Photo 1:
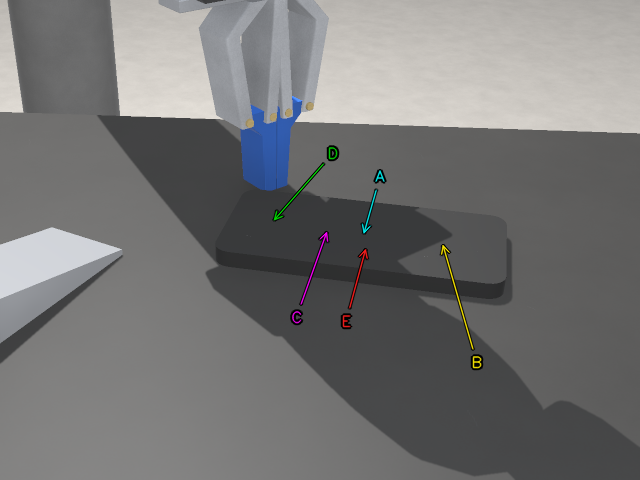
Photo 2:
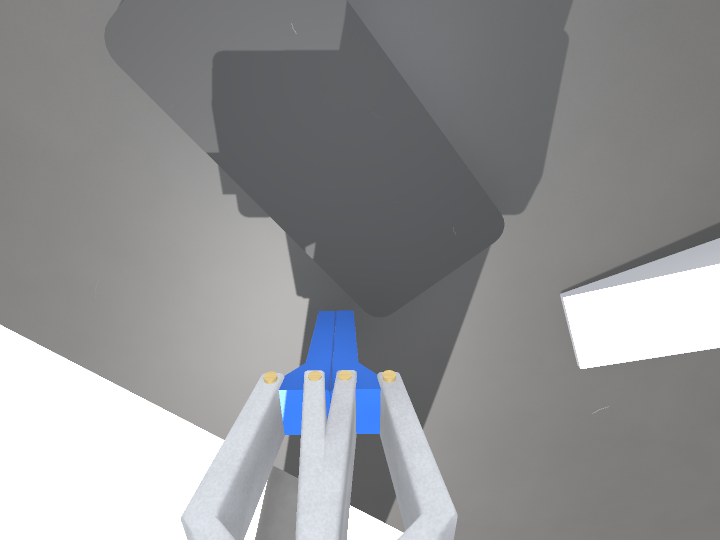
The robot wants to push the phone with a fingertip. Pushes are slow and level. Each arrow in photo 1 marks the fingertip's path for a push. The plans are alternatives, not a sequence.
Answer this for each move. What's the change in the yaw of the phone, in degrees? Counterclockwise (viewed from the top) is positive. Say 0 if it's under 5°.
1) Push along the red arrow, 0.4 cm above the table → 0
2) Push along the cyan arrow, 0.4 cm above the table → 0
